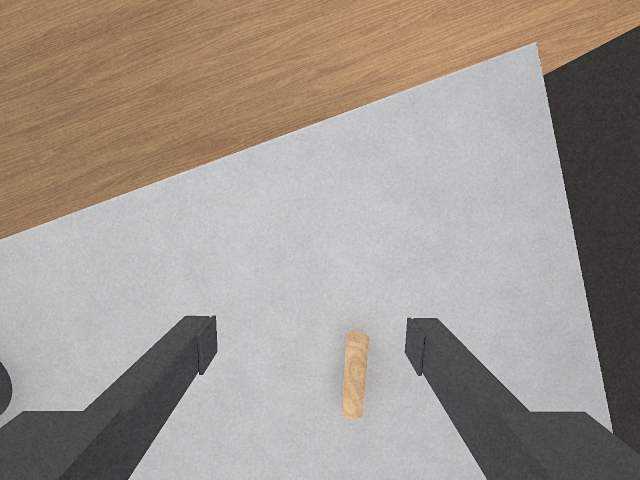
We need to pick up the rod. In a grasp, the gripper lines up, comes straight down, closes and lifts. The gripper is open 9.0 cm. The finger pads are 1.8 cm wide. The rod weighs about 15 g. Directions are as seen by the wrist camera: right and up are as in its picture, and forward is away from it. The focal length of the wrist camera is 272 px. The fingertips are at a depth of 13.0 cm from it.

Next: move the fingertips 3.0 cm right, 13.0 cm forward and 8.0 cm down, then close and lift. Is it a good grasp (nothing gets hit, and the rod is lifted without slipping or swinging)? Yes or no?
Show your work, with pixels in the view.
Open fingertips: (300, 370) and (394, 371)
Their height above the table: 0.8 cm
Way in: clear.
The fingers overlap it by 1.3 cm from their tips.
Width at the pads: 2.0 cm
Once gripped, the pads press on it head-on.
Weight: about 15 g
Center of mass: (355, 374), 0.2 cm horizontally from the middle of where it's gripped
The pads can hold that.
Answer: Yes

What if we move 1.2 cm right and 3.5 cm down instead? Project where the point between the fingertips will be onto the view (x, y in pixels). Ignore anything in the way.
(336, 406)

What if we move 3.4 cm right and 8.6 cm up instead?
(383, 154)

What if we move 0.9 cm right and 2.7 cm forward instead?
(328, 318)

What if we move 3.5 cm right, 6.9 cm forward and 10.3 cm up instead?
(363, 160)
